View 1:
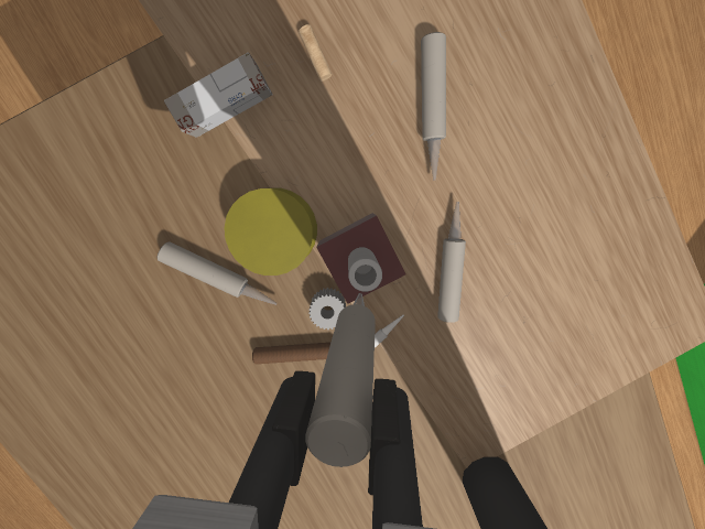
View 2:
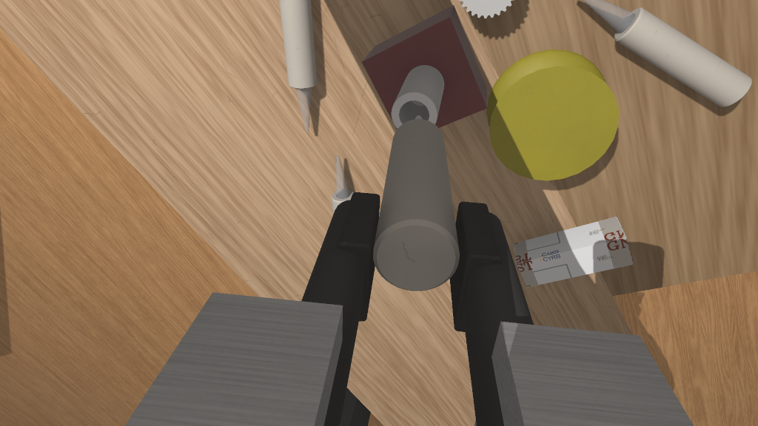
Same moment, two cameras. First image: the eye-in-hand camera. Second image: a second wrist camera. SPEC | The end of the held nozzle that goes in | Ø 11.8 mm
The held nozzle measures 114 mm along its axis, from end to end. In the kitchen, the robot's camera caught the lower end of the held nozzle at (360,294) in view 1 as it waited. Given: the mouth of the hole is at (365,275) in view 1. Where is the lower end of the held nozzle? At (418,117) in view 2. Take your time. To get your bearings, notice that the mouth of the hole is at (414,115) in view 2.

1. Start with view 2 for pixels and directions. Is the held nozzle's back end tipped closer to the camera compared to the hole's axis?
yes
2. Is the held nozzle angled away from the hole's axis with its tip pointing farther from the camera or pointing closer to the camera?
farther
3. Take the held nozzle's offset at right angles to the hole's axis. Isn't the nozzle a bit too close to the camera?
Yes
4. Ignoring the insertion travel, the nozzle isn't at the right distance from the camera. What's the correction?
Move it farther from the camera.
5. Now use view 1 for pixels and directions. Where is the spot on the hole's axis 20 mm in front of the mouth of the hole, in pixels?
(367,283)
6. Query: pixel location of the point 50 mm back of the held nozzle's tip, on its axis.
(354,335)
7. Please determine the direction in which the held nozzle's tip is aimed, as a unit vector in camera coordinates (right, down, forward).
[0.08, -0.30, 0.95]
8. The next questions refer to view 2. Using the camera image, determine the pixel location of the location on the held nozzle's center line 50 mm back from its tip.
(417,157)
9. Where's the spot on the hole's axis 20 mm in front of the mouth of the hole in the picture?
(408,130)
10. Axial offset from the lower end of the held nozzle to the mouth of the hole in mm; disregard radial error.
21.1 mm
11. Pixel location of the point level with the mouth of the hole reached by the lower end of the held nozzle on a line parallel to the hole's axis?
(423,101)
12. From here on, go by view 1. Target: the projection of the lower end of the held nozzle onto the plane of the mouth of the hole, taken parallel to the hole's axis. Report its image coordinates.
(358,285)
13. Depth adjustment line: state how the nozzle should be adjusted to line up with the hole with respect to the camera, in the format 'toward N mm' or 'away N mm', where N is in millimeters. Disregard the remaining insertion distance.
toward 6.2 mm
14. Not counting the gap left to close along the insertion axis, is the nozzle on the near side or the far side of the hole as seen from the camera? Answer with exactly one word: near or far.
far
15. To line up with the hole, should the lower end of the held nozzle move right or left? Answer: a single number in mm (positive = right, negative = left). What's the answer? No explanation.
6.0
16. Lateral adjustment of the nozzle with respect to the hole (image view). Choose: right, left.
Right
